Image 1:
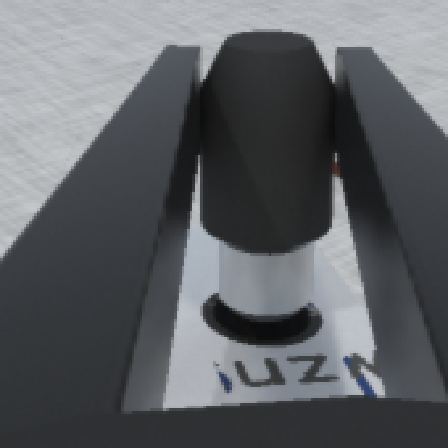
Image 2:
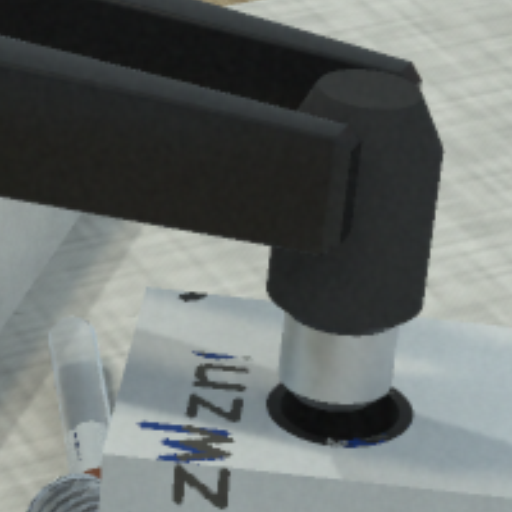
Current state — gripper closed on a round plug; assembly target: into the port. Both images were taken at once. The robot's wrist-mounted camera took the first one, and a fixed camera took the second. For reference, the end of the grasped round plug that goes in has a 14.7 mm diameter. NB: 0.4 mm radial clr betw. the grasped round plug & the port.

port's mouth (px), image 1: [261, 314]
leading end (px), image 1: [265, 304]
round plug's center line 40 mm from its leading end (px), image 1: [268, 55]
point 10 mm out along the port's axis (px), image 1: [267, 255]
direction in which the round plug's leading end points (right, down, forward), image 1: [-0.01, 0.98, 0.20]
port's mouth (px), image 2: [339, 408]
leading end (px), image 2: [332, 393]
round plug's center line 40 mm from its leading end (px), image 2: [368, 105]
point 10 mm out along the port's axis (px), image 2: [346, 341]
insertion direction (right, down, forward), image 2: [-0.12, 0.87, 0.48]
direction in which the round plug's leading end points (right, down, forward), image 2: [-0.14, 0.90, 0.41]
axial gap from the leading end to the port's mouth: 2.3 mm
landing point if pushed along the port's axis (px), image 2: [331, 408]
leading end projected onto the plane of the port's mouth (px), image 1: [264, 318]
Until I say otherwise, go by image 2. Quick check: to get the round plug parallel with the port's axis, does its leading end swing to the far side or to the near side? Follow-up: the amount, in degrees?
far side, 4.2 deg
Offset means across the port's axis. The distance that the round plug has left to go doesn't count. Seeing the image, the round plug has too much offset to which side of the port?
The left
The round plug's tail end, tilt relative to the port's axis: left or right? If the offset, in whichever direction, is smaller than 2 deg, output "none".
none
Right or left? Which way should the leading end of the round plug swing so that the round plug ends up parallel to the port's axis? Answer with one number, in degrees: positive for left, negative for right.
-1.3
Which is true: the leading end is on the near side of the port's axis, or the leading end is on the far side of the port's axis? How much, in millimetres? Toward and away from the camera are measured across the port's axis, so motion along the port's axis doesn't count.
near side, 0.1 mm
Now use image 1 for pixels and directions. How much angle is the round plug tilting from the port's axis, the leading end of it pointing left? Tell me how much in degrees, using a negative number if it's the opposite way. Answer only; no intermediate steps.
-4.4
